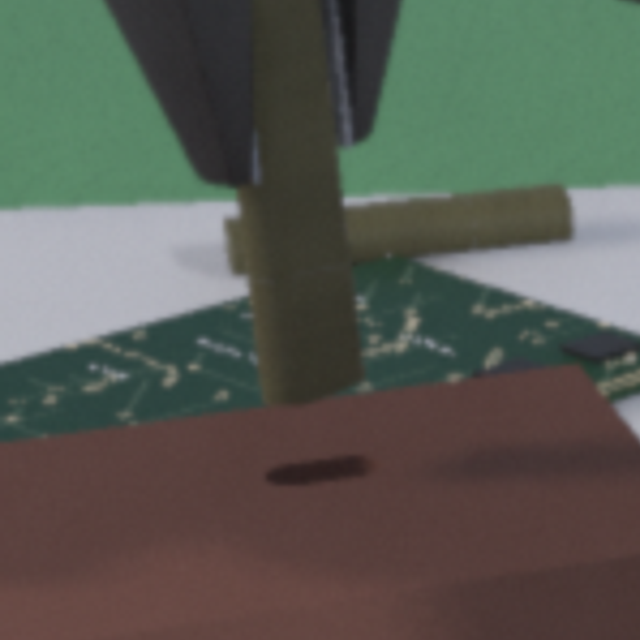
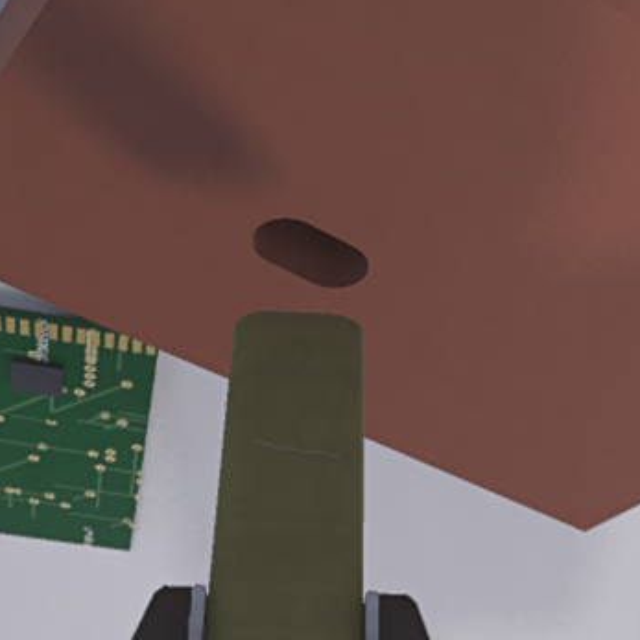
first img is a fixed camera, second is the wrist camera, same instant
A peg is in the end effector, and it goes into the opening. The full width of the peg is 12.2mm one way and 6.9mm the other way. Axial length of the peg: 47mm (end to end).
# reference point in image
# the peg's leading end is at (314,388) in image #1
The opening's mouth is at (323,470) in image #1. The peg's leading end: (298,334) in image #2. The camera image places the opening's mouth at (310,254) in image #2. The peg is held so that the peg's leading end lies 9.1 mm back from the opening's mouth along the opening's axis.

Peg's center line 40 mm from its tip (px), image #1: (269,29)
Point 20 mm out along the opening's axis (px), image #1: (309,294)
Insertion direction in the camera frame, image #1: [0.00, 0.96, 0.29]
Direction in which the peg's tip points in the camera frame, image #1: [0.04, 0.95, 0.31]
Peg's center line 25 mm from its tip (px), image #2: (285,596)
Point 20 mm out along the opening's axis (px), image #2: (294,430)
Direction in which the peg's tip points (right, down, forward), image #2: [0.01, -0.75, 0.66]
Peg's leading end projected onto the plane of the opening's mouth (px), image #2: (305,259)
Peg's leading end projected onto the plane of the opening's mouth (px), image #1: (320,468)

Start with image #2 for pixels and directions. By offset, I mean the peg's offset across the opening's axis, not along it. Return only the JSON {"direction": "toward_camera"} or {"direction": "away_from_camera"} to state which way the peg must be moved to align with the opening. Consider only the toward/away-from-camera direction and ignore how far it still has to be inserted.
{"direction": "toward_camera"}

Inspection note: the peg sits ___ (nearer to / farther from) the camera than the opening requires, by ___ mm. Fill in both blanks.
Farther from, 0.8 mm

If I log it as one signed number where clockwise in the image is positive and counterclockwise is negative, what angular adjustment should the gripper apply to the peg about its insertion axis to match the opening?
32°

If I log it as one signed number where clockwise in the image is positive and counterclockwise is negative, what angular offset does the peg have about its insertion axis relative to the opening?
-32°

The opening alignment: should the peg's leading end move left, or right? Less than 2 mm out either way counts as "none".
none

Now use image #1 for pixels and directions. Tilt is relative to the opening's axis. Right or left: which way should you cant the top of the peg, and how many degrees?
Right, 2 degrees

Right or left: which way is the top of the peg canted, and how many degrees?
Left, 2 degrees
